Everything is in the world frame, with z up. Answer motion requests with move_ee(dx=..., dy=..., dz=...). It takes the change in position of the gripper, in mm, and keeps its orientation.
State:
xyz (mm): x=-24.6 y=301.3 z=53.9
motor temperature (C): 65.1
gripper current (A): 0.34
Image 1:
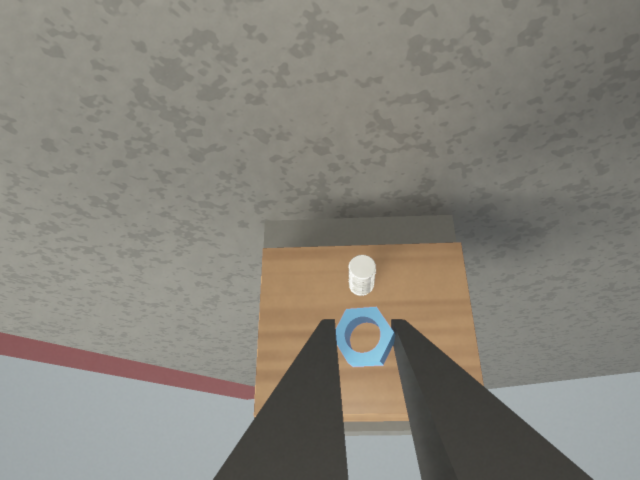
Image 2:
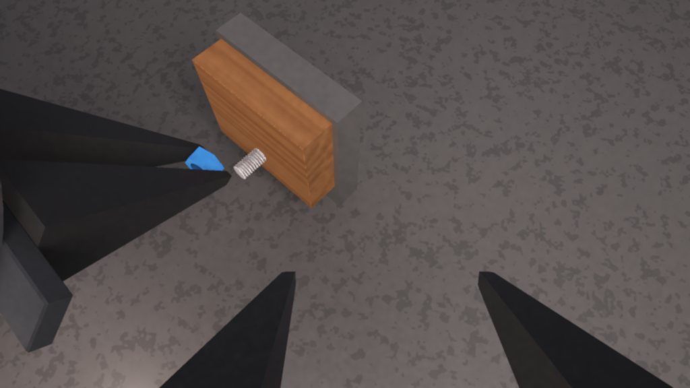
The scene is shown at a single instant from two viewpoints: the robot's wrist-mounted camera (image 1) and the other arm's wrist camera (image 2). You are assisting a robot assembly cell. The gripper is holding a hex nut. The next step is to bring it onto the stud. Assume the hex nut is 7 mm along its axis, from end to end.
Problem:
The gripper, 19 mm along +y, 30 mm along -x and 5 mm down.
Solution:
move_ee(dx=-30.0, dy=19.0, dz=-5.0)
